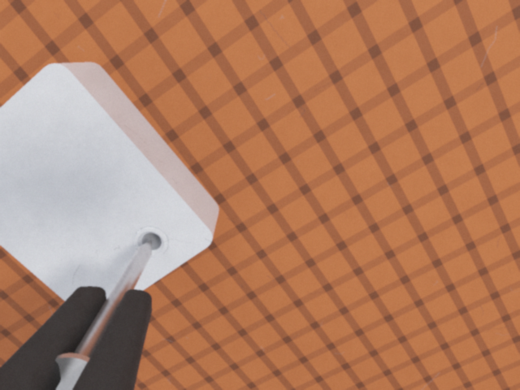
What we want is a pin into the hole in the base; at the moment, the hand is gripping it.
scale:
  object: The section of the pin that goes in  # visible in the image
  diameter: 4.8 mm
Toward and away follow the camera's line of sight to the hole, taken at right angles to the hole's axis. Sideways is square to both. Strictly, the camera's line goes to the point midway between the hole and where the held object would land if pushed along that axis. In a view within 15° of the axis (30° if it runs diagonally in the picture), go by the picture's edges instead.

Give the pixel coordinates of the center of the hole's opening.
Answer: [150, 243]
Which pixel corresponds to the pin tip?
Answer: [150, 241]
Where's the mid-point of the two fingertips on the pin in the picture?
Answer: [116, 298]
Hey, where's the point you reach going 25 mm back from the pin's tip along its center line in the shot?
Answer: [124, 287]
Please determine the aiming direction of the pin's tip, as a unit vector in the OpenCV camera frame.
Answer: [-0.01, -0.37, 0.93]
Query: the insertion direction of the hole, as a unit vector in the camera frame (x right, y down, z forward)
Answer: [-0.01, -0.37, 0.93]
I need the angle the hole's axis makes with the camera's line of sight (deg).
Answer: 33
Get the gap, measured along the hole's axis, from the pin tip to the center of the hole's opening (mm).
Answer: 0.2
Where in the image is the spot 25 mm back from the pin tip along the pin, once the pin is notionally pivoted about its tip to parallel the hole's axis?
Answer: [124, 286]
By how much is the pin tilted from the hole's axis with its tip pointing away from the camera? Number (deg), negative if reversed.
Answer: 0
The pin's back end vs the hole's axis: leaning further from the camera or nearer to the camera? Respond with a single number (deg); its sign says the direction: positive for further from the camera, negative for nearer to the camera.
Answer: 0
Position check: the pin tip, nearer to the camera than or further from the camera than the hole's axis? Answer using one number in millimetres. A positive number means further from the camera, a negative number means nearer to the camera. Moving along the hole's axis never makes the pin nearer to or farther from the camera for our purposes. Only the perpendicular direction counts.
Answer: -0.8
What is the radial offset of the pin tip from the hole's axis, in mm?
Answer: 0.9
